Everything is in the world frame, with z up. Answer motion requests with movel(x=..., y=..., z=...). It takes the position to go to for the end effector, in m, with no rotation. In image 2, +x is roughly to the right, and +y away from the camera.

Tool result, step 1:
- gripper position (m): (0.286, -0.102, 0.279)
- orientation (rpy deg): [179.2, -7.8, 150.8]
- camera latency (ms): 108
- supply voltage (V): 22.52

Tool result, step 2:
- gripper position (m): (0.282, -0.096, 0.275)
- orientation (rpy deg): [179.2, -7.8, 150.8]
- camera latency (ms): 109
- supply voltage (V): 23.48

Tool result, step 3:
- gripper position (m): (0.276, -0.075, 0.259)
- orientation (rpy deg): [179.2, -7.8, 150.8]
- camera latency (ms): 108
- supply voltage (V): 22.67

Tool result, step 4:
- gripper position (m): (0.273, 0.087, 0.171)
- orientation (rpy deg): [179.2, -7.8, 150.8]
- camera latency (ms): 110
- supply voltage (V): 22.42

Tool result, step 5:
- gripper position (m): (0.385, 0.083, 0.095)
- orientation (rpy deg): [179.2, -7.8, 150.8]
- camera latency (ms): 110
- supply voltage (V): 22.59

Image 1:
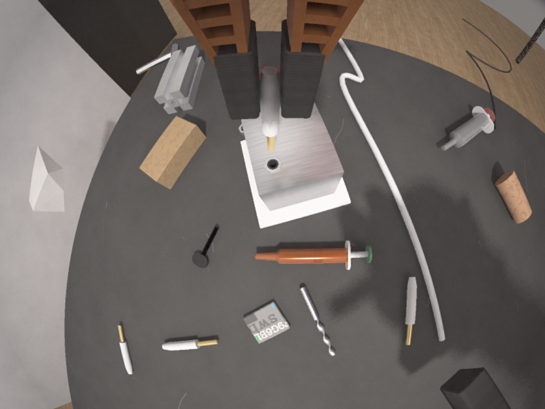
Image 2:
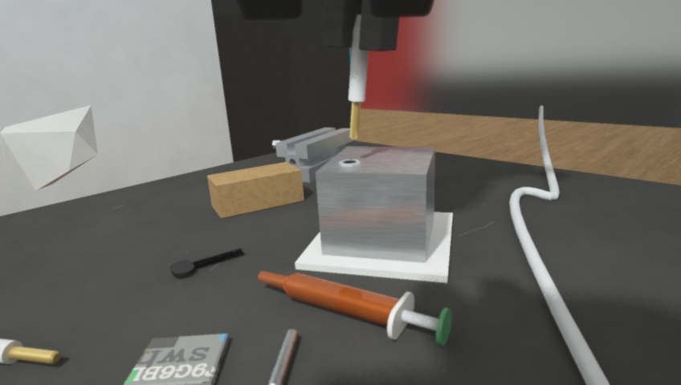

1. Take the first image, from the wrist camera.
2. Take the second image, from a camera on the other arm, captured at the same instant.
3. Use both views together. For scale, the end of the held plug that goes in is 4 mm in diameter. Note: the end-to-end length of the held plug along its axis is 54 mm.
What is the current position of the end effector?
(0.385, 0.083, 0.095)
